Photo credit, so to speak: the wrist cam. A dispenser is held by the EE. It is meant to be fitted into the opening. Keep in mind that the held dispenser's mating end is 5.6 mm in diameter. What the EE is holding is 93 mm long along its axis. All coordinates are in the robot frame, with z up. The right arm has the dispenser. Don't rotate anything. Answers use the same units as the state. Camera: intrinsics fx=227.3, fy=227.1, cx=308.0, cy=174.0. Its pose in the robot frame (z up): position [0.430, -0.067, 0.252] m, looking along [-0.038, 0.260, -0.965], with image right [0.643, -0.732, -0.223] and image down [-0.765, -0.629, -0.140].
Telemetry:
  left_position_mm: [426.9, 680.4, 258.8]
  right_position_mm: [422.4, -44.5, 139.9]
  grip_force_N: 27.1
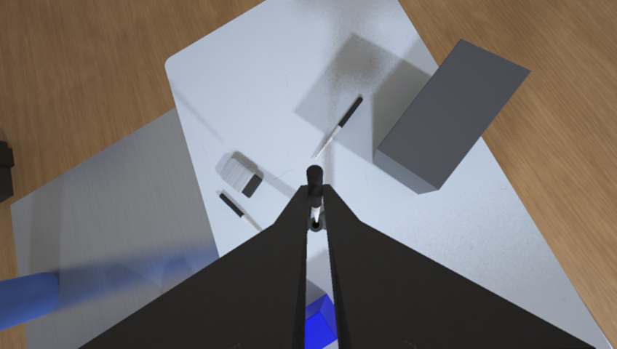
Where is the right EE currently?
[422.4, -44.5, 139.9]
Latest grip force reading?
27.1 N
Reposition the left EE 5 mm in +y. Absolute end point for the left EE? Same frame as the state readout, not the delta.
[426.9, 685.4, 258.8]
